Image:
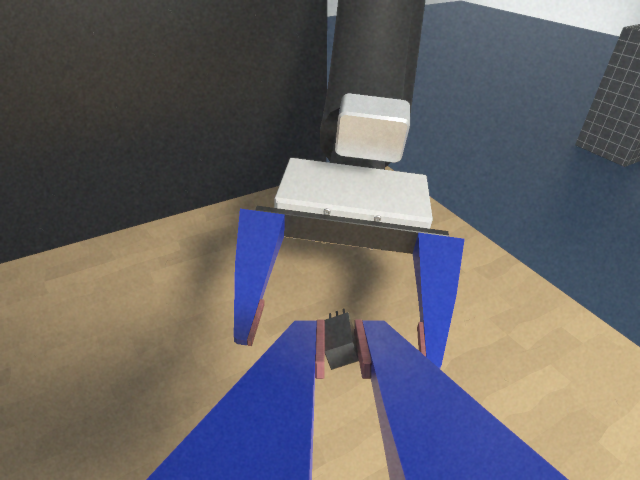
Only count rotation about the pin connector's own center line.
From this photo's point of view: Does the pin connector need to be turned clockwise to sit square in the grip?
Yes

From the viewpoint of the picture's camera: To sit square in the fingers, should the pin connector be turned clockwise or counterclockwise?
Clockwise

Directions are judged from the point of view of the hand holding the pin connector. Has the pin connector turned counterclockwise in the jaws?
Yes
